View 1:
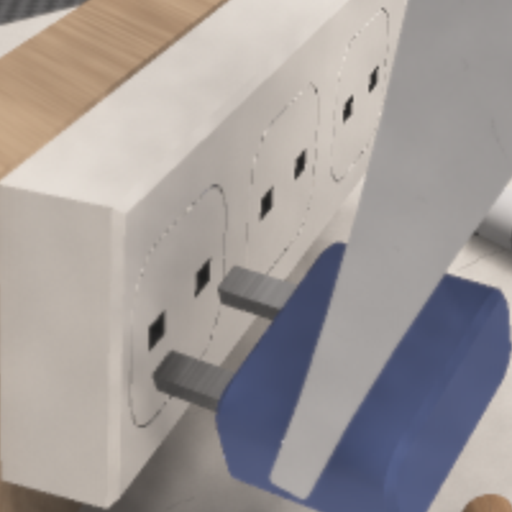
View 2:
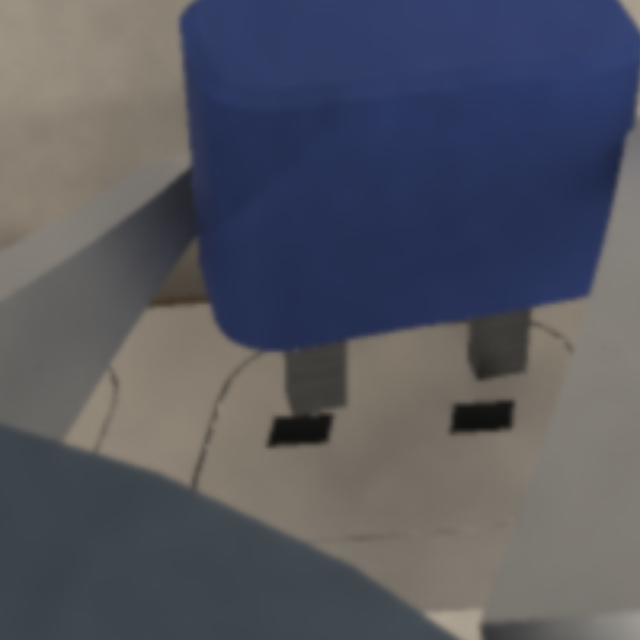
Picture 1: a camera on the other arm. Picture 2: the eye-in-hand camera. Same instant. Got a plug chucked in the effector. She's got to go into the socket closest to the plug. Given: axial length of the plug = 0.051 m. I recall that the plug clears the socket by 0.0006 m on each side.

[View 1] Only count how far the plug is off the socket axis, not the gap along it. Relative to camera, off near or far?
Near
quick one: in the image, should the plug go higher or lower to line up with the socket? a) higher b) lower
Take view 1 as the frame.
a
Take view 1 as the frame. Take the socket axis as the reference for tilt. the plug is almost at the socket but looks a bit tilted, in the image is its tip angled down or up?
its tip is angled up.
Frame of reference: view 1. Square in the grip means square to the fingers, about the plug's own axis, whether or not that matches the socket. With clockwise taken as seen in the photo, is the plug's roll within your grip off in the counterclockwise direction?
Yes
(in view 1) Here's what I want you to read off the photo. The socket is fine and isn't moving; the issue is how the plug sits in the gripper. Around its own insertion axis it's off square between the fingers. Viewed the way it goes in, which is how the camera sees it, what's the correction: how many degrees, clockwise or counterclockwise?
21.6 degrees clockwise
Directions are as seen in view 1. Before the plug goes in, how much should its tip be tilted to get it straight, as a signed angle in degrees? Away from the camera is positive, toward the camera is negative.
-10.6°
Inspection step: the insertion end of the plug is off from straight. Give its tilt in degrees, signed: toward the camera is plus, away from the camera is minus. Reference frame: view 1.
-10.6°
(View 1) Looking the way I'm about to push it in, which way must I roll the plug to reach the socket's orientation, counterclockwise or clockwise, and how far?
Clockwise, 21.7°.
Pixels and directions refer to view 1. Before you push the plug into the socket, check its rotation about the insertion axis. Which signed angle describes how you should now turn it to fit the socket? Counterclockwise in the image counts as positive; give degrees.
-21.7°
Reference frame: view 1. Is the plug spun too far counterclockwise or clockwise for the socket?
Counterclockwise
